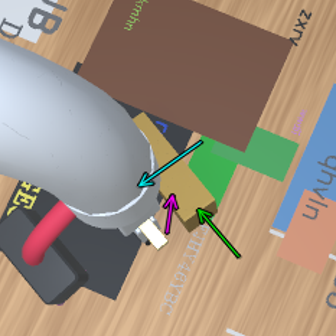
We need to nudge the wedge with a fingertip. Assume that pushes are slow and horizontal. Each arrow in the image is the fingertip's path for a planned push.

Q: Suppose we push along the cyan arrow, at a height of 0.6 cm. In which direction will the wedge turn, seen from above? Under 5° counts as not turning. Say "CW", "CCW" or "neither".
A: CCW
